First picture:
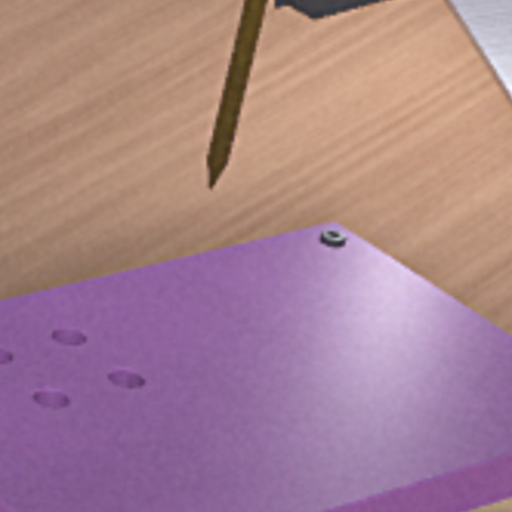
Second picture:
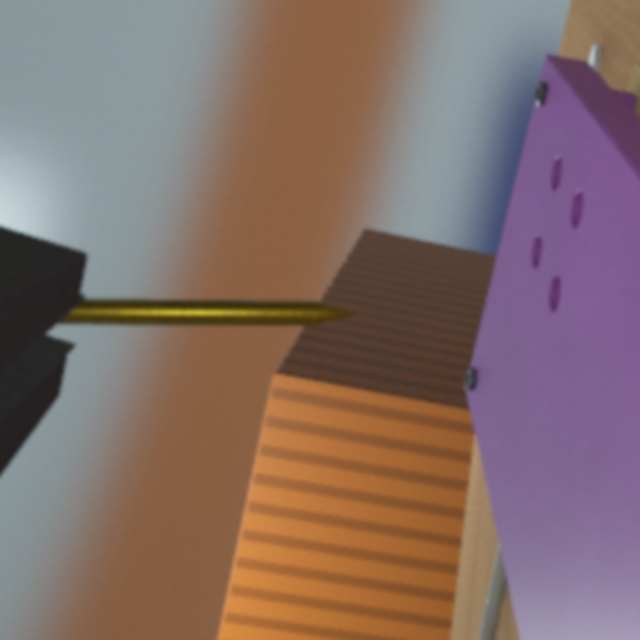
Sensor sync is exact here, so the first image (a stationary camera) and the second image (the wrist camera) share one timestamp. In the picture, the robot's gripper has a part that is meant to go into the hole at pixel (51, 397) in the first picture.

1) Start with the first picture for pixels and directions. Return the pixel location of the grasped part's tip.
(210, 188)
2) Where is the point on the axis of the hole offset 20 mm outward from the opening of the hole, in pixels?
(71, 266)
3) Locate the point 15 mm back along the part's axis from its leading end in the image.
(234, 92)
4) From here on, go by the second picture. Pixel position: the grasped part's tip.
(353, 313)
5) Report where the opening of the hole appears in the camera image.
(536, 251)
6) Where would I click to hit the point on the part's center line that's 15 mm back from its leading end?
(221, 312)
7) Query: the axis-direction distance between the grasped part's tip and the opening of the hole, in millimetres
28
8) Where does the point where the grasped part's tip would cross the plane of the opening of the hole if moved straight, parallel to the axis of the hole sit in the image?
(567, 331)
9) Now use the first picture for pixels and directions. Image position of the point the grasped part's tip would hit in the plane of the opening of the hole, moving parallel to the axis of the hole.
(179, 367)
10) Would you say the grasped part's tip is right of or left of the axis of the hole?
Right
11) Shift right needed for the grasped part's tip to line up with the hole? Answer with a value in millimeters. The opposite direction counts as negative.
-16
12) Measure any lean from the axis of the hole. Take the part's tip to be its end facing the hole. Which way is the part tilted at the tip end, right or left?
Left
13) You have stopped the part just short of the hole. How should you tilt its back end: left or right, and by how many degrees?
Left, 3°
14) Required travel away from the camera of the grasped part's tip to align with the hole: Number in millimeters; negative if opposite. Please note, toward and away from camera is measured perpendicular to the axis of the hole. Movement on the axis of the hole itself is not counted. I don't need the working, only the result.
-14
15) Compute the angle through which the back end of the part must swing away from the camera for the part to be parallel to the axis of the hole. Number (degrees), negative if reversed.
4
